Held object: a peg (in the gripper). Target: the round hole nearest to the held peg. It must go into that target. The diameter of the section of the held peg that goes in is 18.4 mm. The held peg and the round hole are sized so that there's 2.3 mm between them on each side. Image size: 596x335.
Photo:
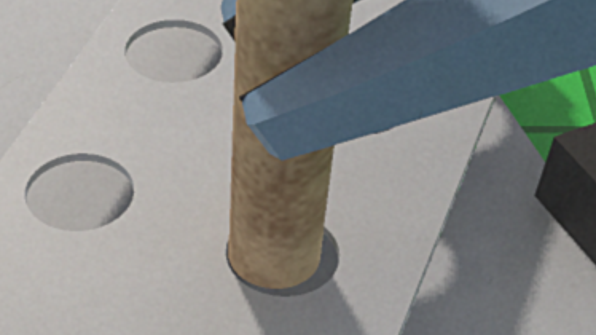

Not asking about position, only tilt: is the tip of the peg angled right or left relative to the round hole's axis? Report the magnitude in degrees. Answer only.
0°
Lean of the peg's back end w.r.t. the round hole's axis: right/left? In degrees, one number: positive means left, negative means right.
0
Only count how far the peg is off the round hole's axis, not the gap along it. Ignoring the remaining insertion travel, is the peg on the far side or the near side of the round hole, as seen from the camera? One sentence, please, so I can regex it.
It is on the near side.
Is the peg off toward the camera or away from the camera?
toward the camera
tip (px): [274, 253]
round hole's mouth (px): [282, 252]
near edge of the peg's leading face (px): [271, 288]
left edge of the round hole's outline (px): [225, 248]
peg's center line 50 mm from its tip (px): [290, 45]
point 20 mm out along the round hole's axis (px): [289, 179]
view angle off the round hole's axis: 43°
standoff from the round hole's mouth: 1.1 mm
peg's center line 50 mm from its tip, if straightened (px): [290, 45]
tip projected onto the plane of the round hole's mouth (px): [274, 257]
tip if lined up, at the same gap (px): [283, 249]
